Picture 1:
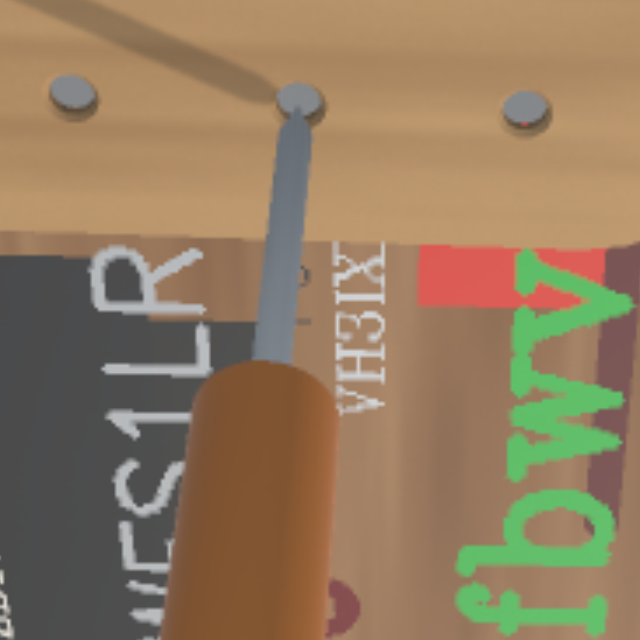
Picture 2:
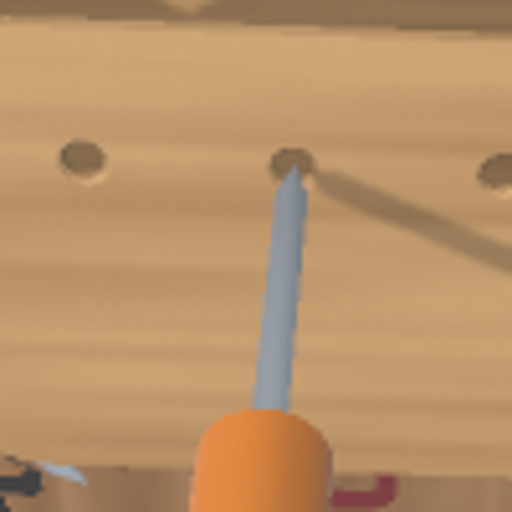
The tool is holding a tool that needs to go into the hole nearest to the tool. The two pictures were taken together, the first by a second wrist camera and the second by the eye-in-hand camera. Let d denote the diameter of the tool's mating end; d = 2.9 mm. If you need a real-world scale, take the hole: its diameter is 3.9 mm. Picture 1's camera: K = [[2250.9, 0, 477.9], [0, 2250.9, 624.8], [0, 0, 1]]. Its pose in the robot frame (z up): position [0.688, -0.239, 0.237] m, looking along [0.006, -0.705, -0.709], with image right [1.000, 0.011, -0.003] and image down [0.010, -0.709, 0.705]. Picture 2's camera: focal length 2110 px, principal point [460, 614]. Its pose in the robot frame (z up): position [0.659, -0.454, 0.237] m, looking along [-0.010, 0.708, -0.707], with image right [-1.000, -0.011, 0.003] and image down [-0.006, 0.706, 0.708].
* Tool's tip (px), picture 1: [298, 108]
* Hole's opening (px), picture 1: [298, 105]
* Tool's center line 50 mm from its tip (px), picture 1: [257, 495]
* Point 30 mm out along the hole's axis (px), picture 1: [274, 317]
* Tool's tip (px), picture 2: [294, 168]
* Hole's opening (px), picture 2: [294, 170]
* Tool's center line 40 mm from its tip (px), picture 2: [266, 448]
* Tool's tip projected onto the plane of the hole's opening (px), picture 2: [294, 168]
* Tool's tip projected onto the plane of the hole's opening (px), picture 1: [298, 107]

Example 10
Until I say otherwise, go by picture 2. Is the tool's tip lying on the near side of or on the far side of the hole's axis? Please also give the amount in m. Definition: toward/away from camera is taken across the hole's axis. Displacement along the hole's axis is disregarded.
Near side, 0.0002 m

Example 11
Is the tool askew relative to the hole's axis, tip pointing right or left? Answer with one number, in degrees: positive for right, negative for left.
0

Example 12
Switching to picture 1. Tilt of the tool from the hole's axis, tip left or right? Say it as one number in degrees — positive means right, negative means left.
0
